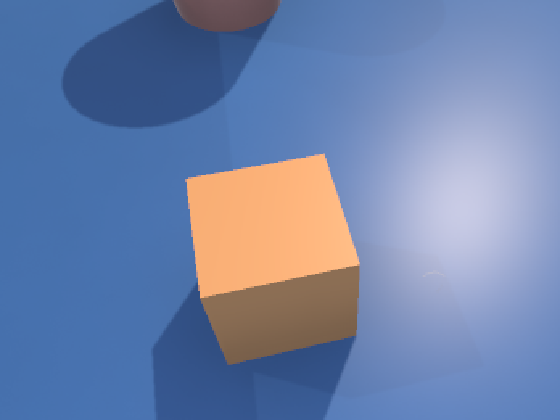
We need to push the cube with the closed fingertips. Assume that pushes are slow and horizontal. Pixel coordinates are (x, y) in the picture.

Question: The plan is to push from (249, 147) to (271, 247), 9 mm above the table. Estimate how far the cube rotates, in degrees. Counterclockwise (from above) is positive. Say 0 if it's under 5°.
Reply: 0
